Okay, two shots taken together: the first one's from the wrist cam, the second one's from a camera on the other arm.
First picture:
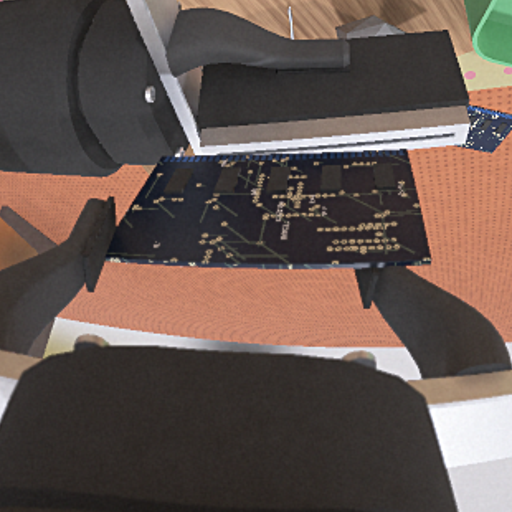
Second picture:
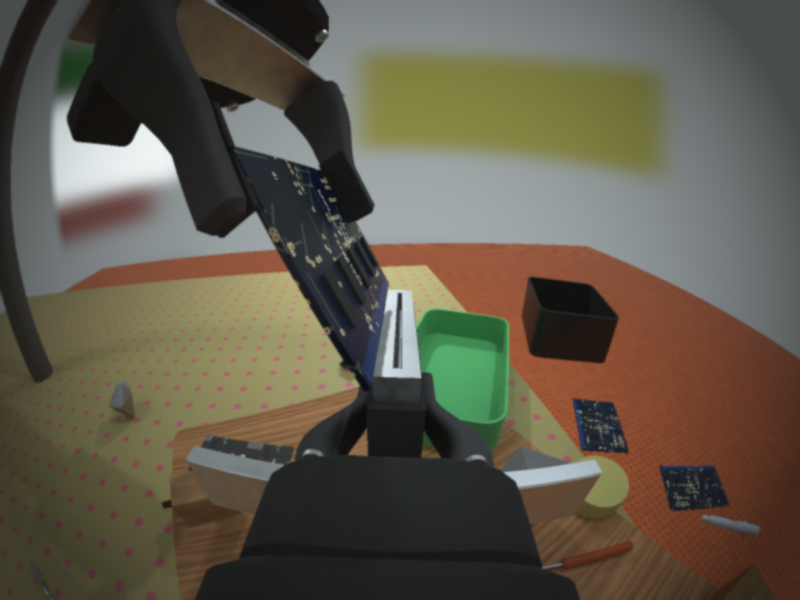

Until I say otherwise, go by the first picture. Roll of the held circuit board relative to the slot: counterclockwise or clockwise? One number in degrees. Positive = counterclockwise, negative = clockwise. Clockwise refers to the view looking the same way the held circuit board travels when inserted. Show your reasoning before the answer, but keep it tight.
Across its leading end, its midline runs from (167, 158) to (401, 151)
Matched to the slot, that would run from (167, 159) to (401, 149)
So it's rolled about 1° clockwise
Final answer: -1

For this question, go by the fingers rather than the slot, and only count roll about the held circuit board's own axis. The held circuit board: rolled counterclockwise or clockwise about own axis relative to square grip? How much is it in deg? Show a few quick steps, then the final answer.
Across its leading end, its midline runs from (167, 158) to (401, 151)
Square in the fingers, that would run from (165, 140) to (399, 169)
So it's rolled about 10° counterclockwise
Final answer: counterclockwise, 10°

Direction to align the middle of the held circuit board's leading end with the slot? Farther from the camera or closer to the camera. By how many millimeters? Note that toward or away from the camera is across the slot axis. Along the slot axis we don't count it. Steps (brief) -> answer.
The first picture: leading end at (281, 155), slot at (335, 146)
The second picture: leading end at (381, 318), slot at (399, 318)
Let g be the gap along the axis, d the offset away from the first picture's camera, and s the offset to the right in the first picture
s ≈ -16.7 mm
In the first picture it looks 1.4 mm out along the axis: 0.83 g + 0.56 d + 0.04 s = 1.4
In the second picture it looks -5.3 mm across the axis (right is positive): 1.0 d + 0.06 s = -5.3
Solving: g = 5.4 mm, d = -4.3 mm
Final answer: farther, 4.3 mm

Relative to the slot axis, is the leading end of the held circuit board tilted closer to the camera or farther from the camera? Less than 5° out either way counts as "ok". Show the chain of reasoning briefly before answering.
If it were straight, the held circuit board would be seen about 57° from end-on
It's seen about 29° from end-on
Its tail end leans 57 - 29 = 28° closer to the camera, so its leading end points farther from the camera
Final answer: farther

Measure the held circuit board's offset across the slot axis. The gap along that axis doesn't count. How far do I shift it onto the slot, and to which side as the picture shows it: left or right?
16.7 mm to the right
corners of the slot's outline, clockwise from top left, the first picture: (220, 153), (450, 133), (449, 137), (222, 156)
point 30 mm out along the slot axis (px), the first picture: (342, 235)
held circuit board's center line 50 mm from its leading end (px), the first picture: (256, 264)
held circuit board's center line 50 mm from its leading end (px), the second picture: (298, 166)
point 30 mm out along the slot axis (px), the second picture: (402, 231)
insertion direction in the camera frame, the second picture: [-0.03, 0.96, 0.26]
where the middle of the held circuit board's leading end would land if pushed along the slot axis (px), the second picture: (381, 335)
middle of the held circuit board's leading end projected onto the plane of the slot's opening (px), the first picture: (281, 141)

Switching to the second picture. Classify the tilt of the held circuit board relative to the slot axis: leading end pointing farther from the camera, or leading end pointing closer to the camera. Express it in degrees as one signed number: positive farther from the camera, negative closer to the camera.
2

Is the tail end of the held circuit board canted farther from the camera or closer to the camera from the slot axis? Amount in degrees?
closer, 2°
